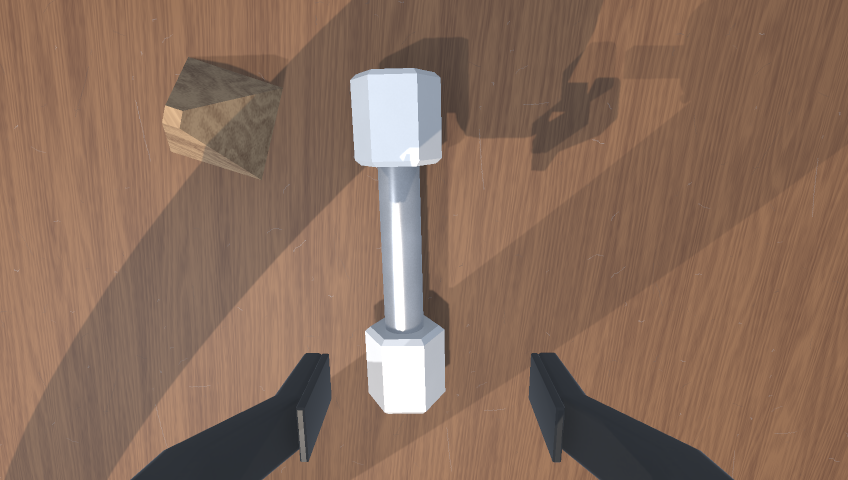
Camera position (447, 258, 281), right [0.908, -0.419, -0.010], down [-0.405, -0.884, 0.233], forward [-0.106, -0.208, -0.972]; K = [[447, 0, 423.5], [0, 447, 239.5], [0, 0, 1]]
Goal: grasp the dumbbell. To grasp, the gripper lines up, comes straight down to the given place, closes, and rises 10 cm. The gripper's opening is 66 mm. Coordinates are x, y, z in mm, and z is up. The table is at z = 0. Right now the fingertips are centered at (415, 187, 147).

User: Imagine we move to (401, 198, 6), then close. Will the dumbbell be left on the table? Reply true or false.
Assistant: false
